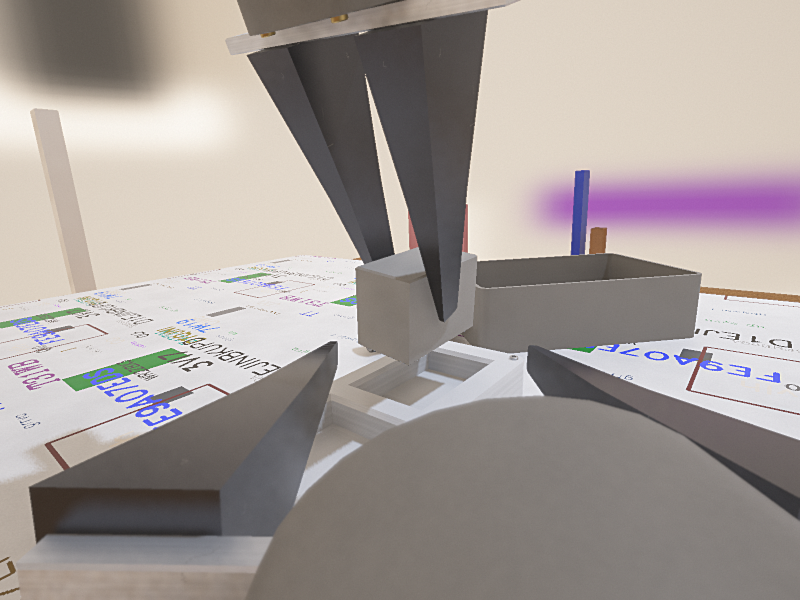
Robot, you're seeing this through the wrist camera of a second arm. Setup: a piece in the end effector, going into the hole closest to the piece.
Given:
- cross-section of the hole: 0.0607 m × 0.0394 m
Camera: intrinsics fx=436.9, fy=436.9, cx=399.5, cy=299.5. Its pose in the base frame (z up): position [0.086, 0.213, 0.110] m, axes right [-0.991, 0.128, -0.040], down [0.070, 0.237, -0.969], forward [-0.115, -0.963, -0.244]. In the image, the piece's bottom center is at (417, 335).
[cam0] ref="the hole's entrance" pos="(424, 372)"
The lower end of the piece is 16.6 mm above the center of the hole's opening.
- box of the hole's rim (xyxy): [353, 346, 489, 407]
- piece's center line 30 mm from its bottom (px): (418, 279)
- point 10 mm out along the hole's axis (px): (424, 353)
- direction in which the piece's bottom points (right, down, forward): [0.00, 0.93, 0.37]
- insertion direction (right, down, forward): [0.04, 0.97, 0.24]
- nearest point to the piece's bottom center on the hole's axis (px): (424, 340)
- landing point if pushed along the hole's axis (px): (418, 366)
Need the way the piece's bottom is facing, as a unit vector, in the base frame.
[0.02, -0.14, -0.99]
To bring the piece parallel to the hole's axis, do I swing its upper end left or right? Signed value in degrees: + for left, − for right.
3
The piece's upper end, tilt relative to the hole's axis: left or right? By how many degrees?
right, 3 degrees
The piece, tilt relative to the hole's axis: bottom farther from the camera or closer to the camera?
farther
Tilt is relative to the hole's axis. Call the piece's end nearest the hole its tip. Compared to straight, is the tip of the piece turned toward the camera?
No
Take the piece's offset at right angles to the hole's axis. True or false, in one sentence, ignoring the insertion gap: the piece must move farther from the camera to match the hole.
False, it must not move farther from the camera.
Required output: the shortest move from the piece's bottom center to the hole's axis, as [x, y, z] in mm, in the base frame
[-1.8, 7.6, 0.0]
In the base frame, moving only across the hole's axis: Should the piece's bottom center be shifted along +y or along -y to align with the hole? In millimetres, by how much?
+y, 7.6 mm
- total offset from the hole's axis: 7.8 mm
